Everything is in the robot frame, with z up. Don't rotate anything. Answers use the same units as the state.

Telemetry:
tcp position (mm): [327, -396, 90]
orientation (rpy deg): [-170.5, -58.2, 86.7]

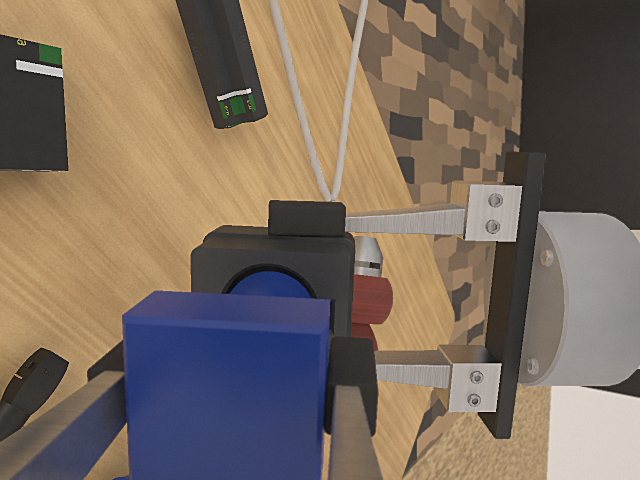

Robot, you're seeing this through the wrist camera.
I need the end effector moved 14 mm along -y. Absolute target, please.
[327, -410, 90]
